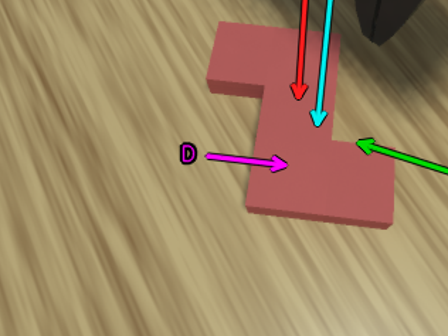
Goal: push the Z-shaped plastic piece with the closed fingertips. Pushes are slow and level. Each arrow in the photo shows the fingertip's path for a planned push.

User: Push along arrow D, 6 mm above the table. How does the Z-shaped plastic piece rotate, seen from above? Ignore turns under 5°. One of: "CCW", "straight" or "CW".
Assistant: CCW
